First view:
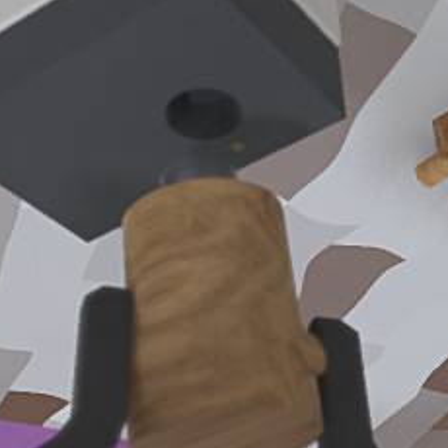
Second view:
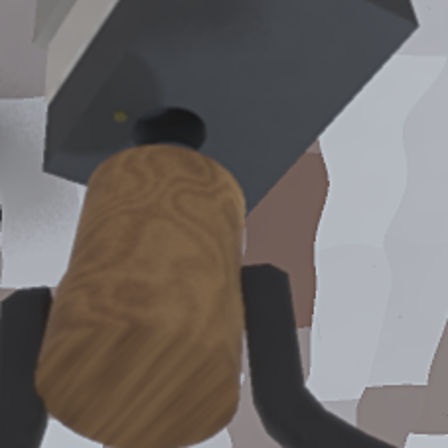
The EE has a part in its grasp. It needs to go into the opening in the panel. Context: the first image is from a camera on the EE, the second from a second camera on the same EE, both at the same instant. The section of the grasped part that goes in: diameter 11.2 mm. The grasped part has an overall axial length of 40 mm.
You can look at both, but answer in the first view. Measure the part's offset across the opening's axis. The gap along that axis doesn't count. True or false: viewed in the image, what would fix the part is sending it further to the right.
True
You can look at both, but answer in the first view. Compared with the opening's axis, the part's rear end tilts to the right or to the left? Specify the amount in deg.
Right, 6°
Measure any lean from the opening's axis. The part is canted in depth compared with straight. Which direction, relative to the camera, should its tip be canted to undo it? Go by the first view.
Away from the camera
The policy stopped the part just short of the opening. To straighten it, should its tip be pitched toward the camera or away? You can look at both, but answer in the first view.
Its tip should be pitched away from the camera.
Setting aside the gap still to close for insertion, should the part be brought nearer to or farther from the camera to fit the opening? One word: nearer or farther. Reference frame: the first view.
nearer
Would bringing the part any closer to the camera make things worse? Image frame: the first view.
No
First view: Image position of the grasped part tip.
(198, 174)
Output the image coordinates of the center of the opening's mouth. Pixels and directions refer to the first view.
(203, 115)
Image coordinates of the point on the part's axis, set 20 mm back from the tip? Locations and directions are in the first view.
(211, 299)
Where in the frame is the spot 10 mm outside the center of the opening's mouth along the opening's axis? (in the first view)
(203, 166)
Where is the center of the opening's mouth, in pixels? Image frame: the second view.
(169, 133)
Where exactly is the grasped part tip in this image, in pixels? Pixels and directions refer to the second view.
(170, 169)
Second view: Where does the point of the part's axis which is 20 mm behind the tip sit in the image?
(155, 268)
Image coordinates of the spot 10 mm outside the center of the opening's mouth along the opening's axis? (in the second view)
(171, 180)
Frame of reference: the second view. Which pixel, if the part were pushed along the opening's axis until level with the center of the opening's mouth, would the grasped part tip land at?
(168, 123)
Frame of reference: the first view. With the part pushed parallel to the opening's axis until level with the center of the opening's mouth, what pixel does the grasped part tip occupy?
(199, 124)
